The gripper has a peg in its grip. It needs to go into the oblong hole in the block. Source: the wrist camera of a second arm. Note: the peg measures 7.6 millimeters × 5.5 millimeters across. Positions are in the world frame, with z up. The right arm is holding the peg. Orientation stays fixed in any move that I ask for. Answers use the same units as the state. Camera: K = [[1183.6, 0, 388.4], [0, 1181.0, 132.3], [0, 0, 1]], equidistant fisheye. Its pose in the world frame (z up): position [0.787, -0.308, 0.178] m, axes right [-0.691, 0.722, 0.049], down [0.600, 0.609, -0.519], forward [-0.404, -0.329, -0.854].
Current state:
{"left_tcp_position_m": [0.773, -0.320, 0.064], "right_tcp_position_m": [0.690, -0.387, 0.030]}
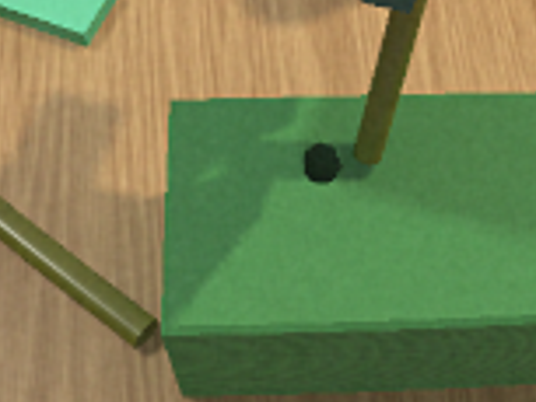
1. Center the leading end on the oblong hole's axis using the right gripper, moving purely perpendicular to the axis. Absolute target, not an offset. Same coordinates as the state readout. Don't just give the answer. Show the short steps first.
Now at [0.690, -0.387, 0.030]
Move by [0.007, -0.005, 0.000]
x: 0.690 + 0.007 = 0.697
y: -0.387 - 0.005 = -0.392
z: 0.030 + 0.000 = 0.030
Final answer: [0.697, -0.392, 0.030]
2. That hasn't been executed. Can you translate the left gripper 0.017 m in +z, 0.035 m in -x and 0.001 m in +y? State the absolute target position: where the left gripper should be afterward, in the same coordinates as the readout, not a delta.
[0.738, -0.319, 0.081]
